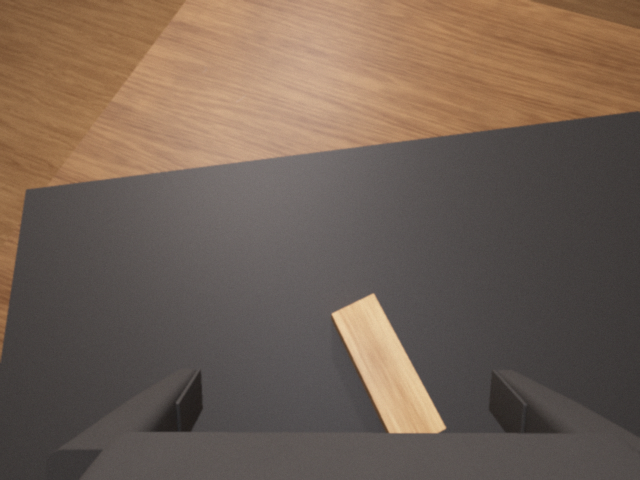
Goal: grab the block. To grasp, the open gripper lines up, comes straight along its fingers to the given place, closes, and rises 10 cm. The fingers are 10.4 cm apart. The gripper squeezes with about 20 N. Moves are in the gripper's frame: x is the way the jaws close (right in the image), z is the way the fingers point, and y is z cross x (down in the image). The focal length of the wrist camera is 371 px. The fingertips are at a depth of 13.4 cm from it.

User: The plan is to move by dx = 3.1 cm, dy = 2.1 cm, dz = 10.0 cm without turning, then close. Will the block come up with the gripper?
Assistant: No

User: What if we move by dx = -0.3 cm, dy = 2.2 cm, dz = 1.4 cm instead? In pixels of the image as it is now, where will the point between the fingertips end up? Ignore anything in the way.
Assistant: [336, 419]

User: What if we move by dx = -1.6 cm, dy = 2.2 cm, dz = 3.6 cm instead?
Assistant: [306, 389]

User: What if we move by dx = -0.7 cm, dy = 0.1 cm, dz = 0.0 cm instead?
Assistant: [325, 392]

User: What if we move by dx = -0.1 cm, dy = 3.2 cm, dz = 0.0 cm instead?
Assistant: [341, 467]

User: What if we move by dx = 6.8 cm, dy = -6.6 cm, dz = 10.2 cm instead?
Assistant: [448, 194]

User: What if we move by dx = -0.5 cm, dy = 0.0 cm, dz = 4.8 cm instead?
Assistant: [328, 335]

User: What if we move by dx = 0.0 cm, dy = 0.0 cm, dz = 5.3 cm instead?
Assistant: [338, 330]

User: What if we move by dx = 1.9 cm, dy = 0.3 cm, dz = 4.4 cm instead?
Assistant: [378, 344]
